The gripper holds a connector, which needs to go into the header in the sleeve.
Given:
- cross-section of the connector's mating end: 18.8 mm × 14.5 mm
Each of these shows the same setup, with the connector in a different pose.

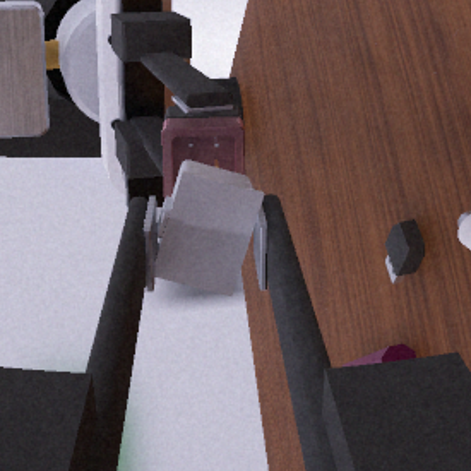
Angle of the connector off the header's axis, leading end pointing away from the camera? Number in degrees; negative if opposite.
8.4
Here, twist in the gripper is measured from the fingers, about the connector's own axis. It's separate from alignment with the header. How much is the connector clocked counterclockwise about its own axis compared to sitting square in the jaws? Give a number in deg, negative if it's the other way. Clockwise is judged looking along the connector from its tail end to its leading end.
-17.4

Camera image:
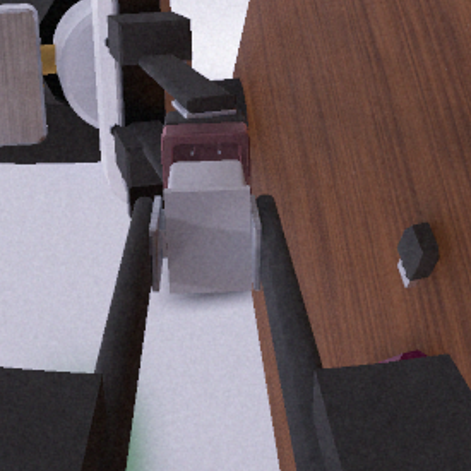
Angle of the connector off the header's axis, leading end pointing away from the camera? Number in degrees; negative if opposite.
0.5
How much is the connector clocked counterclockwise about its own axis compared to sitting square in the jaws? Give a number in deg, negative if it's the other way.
1.2

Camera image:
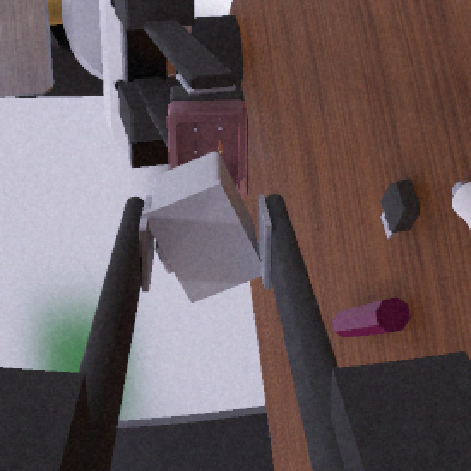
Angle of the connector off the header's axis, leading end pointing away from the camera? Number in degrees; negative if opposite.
3.9
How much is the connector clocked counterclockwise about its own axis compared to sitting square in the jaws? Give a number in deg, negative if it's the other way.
23.7
